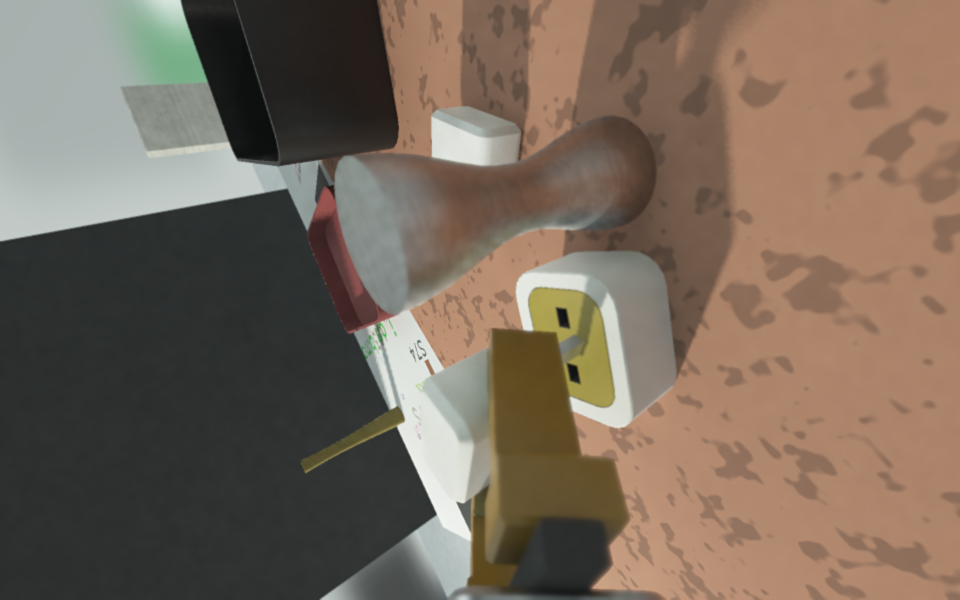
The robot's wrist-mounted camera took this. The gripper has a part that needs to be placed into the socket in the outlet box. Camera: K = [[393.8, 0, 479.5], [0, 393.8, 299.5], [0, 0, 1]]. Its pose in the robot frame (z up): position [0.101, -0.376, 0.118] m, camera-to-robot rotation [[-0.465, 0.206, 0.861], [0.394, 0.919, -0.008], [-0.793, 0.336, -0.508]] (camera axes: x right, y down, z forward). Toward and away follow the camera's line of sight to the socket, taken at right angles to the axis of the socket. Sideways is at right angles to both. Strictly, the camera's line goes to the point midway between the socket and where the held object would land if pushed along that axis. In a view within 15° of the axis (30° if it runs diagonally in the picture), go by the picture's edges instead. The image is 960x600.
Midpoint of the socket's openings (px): (568, 346)
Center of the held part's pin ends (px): (569, 366)
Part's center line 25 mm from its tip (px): (514, 400)
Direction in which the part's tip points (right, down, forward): [0.79, -0.34, 0.51]
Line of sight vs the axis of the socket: 51°
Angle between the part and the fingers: 53°
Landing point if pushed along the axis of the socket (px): (582, 358)
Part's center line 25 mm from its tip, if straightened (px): (514, 400)
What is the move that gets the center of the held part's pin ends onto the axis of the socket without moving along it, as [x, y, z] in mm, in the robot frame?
[4.6, -5.1, 0.0]
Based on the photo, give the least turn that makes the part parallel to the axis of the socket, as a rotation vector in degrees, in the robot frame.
[0, 0, 0]
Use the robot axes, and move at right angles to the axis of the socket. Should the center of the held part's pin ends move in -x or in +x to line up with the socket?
+x
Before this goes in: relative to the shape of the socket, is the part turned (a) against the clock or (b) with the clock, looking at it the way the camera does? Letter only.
b
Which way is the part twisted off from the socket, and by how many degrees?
Clockwise, 31°
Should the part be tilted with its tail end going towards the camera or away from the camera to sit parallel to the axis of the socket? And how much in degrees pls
0°
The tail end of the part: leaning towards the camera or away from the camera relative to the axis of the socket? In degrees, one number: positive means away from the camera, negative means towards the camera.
0
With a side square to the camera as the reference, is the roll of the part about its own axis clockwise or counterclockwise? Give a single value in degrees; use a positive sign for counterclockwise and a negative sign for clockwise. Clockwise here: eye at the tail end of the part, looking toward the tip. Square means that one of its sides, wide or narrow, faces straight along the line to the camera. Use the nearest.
24
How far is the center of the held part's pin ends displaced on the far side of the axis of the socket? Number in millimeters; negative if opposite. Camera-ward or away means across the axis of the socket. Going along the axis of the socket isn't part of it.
-3.1
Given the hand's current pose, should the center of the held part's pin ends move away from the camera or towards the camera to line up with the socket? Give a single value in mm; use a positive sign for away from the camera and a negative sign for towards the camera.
3.1
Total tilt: 0°
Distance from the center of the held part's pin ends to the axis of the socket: 6.8 mm
